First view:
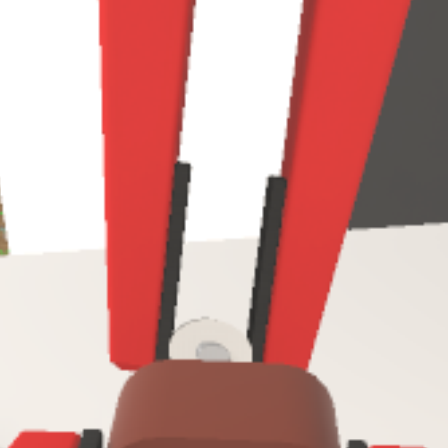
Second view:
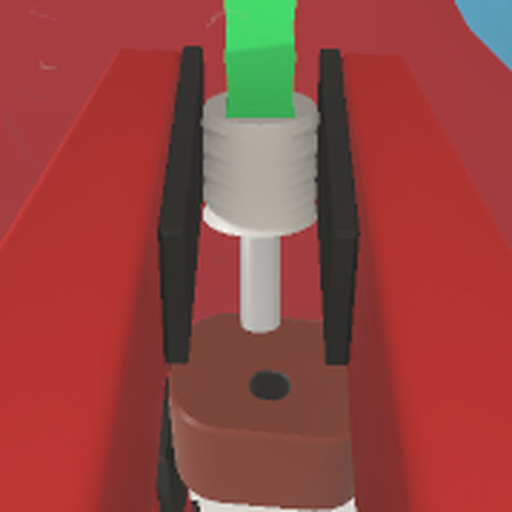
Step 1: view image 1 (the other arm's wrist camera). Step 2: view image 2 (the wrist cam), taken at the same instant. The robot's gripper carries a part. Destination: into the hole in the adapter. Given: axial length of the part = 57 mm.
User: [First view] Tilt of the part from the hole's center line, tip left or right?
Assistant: Right

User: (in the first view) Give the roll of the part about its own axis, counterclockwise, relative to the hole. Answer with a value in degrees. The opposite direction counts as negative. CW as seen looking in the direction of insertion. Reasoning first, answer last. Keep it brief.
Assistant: Across its tip, its midline runs from (198, 355) to (230, 360)
Matched to the hole, that would run from (197, 357) to (230, 358)
So it's rolled about 6° counterclockwise
=> 6

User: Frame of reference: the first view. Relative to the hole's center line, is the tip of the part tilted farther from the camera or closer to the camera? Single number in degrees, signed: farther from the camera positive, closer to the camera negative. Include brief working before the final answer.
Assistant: Tip at (214, 358)
50 mm back along its center line: (204, 344)
If it were straight, that would be at (221, 240)
The difference has a component of 98.1 px farther from the camera
At about 5.33 px/mm, that's 98.1 / 5.33 = 18.4 mm
Its rear end leans asin(18.4 / 50) = 22° that way, so its tip points closer to the camera
=> -22

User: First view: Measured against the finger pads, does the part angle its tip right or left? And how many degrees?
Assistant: 1° right

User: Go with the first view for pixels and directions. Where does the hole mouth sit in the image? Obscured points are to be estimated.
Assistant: (221, 411)

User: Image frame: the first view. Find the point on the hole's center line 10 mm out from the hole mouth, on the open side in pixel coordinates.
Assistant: (222, 376)

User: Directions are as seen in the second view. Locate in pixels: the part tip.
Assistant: (260, 323)

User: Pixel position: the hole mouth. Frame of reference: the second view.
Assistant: (269, 385)

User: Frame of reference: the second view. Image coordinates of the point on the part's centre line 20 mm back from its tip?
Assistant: (260, 169)

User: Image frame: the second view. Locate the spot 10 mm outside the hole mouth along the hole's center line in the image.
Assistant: (271, 342)

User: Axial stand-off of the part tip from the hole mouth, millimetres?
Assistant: 14.6 mm

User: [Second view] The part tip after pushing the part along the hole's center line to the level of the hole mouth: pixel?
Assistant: (259, 387)

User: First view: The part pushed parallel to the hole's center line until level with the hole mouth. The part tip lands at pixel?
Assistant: (211, 407)
